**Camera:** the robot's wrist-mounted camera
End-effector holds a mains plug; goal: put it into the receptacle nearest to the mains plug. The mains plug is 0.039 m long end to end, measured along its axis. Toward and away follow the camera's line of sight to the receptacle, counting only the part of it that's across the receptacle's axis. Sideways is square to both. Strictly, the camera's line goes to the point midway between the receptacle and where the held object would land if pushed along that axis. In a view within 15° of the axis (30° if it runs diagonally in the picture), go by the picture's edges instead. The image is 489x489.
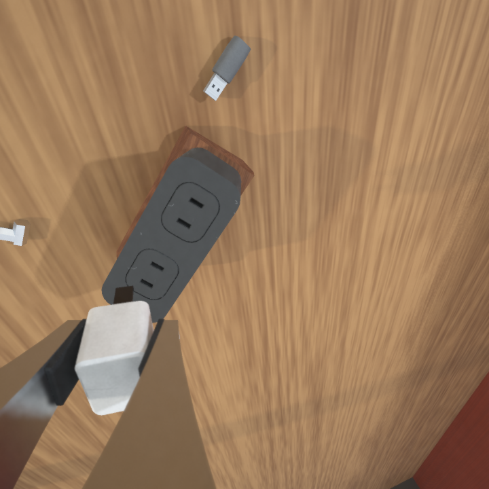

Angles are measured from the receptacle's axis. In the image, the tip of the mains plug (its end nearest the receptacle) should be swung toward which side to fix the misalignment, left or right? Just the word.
right

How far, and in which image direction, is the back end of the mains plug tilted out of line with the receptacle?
16.7° to the right

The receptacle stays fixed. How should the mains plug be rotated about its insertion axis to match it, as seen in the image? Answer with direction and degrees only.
clockwise 33.5 degrees

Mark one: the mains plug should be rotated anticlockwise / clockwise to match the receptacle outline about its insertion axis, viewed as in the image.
clockwise

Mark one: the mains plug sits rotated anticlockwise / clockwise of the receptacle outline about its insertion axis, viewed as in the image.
anticlockwise

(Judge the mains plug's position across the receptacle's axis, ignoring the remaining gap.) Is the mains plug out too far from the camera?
No

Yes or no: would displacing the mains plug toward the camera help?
No

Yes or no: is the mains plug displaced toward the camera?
Yes
